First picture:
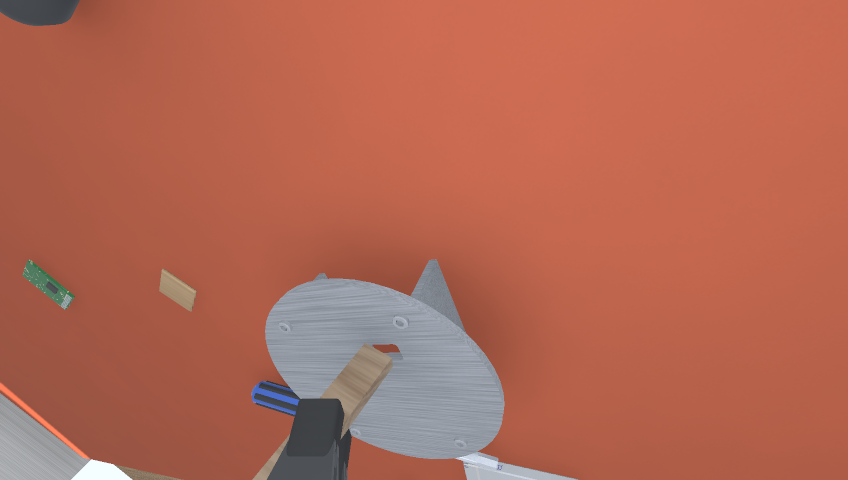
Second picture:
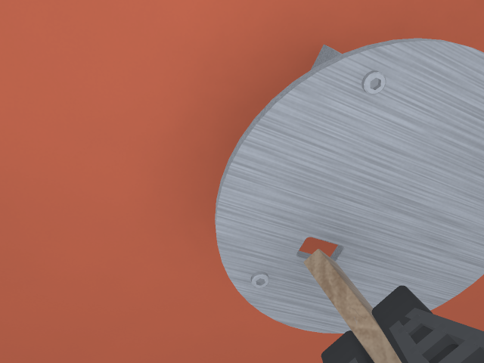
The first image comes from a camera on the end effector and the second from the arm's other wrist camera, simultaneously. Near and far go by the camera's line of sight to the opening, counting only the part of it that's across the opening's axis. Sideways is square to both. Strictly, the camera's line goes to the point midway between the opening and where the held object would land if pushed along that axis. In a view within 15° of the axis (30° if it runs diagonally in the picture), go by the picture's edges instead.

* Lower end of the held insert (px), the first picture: (378, 354)
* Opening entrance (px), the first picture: (384, 352)
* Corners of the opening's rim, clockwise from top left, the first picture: (364, 345), (395, 344), (404, 360), (373, 360)
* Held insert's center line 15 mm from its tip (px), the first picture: (350, 391)
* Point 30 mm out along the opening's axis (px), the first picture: (342, 434)
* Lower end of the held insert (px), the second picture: (320, 262)
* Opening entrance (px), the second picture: (320, 251)
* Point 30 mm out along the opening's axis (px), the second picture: (361, 336)
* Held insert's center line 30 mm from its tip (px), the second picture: (387, 351)
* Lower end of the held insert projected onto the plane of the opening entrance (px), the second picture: (317, 256)
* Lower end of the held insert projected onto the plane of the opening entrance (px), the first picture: (381, 348)
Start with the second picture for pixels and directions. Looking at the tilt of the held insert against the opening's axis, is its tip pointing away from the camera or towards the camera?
Towards
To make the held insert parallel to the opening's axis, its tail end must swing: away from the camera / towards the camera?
Towards
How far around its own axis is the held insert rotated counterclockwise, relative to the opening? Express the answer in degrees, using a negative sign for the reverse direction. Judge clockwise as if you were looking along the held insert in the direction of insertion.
-24
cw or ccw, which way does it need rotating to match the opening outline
ccw
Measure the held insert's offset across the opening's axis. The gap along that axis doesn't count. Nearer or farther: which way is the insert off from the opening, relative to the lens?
Farther
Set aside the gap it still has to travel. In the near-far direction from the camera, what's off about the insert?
It's too far from the camera.
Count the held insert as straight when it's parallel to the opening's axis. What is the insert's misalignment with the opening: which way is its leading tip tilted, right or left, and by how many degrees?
Left, 10 degrees
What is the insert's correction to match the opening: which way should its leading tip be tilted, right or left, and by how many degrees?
Right, 10 degrees
